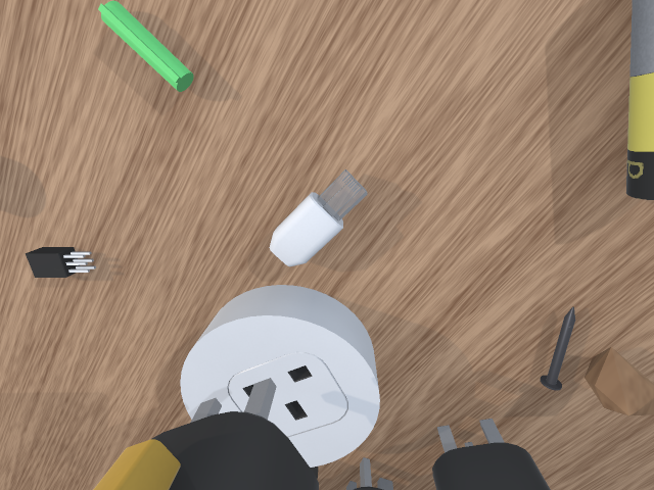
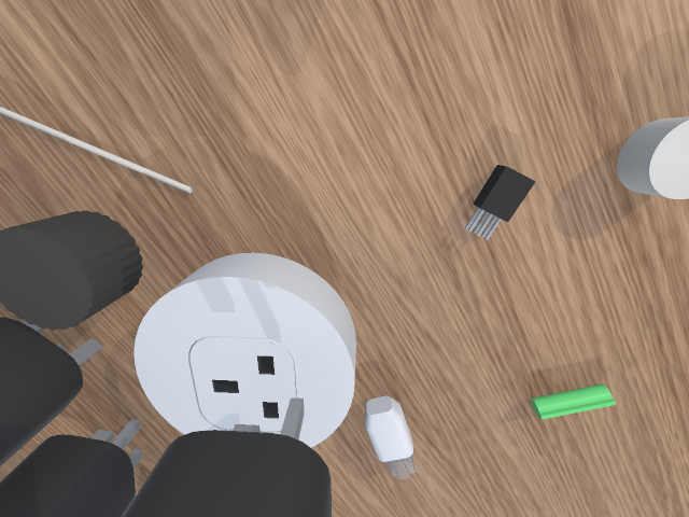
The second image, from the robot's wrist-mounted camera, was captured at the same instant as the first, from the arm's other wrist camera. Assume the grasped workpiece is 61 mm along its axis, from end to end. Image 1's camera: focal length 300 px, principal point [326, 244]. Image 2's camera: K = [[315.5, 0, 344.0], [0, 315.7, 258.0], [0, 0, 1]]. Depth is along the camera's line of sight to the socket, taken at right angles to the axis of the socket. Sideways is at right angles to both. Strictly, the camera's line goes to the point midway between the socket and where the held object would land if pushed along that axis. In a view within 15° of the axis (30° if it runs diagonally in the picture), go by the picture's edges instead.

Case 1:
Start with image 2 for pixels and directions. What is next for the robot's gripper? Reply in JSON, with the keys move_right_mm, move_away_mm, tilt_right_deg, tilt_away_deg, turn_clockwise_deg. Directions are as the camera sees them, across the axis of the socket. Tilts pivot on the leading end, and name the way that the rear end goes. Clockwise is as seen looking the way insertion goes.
{"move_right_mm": -14.3, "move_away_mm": 7.2, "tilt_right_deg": 0, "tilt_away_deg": 0, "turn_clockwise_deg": 0}
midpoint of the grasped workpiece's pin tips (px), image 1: [252, 412]
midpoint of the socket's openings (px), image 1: [287, 398]
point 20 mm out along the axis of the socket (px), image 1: [277, 444]
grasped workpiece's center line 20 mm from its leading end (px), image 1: [232, 473]
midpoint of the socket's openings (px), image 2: [244, 387]
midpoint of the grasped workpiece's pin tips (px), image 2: [270, 429]
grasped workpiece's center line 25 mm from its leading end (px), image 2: [243, 513]
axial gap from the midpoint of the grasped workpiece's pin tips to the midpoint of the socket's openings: 19 mm
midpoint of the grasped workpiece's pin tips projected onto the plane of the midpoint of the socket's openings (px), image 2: [284, 386]
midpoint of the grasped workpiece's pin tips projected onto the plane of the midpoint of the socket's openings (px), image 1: [266, 371]
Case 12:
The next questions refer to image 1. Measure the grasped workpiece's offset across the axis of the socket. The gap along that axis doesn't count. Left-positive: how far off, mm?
12 mm
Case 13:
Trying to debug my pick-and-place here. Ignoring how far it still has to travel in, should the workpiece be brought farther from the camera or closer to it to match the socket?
Farther
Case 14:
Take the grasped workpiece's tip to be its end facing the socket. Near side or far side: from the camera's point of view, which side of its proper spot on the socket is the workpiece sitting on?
Near side
